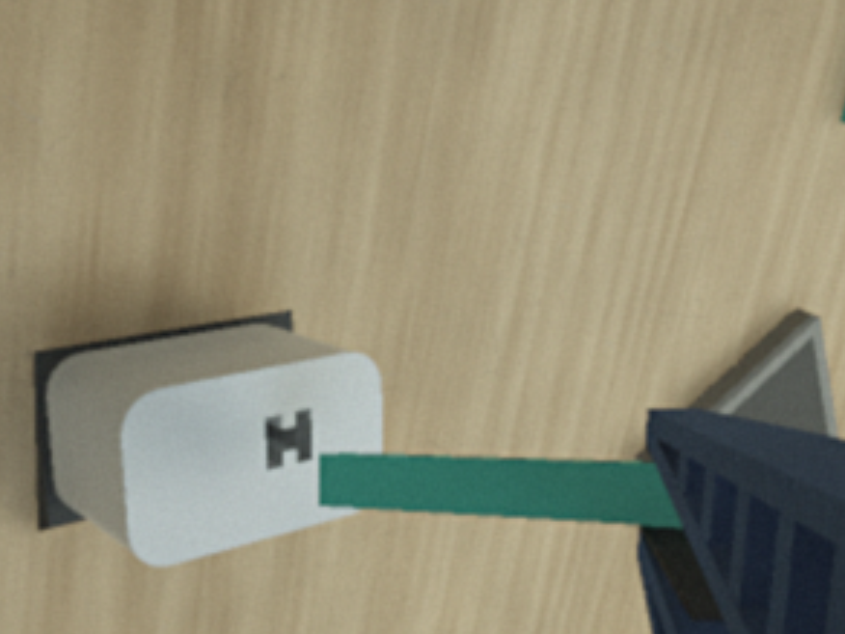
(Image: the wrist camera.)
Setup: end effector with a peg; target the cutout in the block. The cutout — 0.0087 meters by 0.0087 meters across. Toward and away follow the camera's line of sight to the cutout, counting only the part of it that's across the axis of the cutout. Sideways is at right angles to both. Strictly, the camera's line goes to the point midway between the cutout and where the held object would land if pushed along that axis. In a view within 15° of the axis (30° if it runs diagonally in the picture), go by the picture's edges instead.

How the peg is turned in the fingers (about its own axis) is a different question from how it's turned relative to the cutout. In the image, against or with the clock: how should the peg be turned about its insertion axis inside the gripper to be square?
against the clock

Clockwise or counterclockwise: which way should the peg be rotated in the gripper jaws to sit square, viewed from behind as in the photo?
Counterclockwise

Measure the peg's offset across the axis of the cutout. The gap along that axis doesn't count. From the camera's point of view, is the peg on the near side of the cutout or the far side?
The far side.

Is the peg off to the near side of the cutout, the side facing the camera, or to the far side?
far

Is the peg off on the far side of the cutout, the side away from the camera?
Yes

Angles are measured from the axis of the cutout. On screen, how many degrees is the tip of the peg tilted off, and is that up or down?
18.9°, down

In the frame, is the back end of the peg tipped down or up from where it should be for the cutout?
up

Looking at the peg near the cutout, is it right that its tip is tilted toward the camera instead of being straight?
Yes

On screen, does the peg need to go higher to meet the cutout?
Yes

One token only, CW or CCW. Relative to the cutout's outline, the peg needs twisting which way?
CCW
